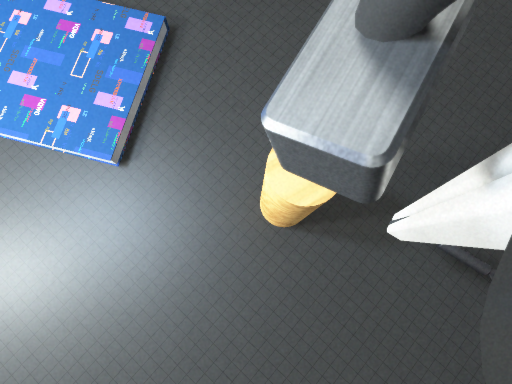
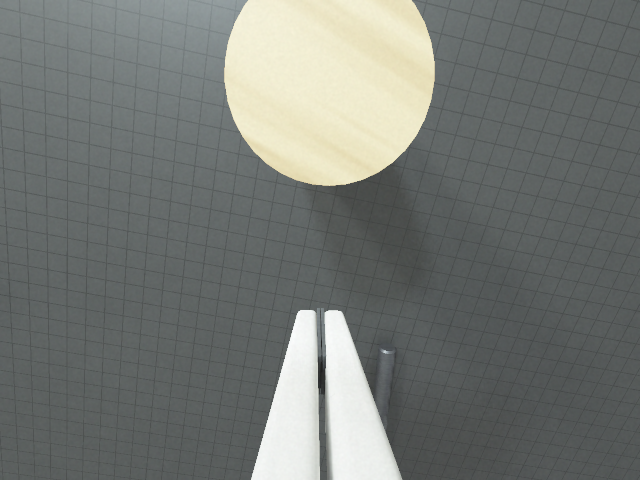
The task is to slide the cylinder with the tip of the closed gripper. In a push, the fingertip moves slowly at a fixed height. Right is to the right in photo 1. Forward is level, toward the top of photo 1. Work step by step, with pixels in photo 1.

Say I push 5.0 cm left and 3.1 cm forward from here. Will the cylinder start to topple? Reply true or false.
Center of mass: [291, 190]
Path: [397, 227] to [309, 174]
The push is 10.7 cm up, and the edge of the base is 2.2 cm past the center of mass.
Tipping takes table friction over about 0.2, and most tables have more.
Answer: true
